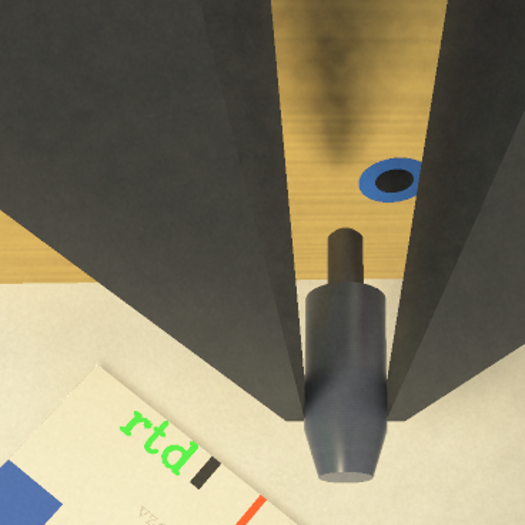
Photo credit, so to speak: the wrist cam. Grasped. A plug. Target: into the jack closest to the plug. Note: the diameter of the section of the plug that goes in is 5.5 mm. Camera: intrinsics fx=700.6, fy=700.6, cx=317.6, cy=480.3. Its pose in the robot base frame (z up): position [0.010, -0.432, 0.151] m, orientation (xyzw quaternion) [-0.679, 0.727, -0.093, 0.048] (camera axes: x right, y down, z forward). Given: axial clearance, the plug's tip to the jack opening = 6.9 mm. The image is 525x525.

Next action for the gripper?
Swing the plug's rear end 3° right, pivoting on its tip. Move the plug 8.0 mm right and 1.9 mm to the near side. Then push it straight in.
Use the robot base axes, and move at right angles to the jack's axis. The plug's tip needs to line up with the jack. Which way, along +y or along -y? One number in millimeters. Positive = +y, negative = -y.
-7.6
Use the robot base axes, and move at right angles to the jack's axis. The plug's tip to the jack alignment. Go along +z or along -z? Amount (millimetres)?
3.2 mm +z
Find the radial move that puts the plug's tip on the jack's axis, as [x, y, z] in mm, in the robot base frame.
[-0.2, -7.6, 3.2]
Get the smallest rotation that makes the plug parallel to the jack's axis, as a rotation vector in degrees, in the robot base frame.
[0, 0, 3]
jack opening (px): (394, 181)
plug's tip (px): (345, 234)
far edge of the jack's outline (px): (394, 192)
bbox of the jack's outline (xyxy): [375, 168, 413, 192]
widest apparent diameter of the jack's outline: 39 px
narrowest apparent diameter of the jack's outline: 23 px
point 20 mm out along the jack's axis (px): (403, 303)
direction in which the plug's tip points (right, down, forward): [0.01, -0.98, 0.20]
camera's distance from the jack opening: 11.7 cm
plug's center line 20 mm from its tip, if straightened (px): (352, 356)
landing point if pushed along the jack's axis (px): (343, 194)
